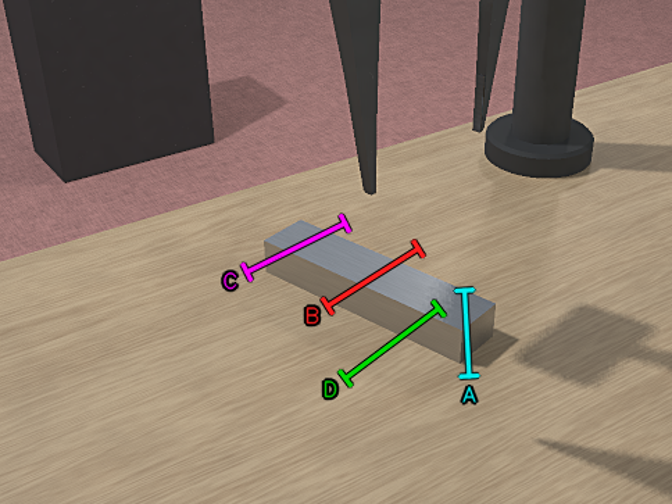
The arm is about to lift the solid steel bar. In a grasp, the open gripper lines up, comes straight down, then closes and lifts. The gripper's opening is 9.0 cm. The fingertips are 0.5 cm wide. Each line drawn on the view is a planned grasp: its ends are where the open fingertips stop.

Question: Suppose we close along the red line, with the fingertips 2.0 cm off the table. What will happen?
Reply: It's held firmly, and lifts cleanly.
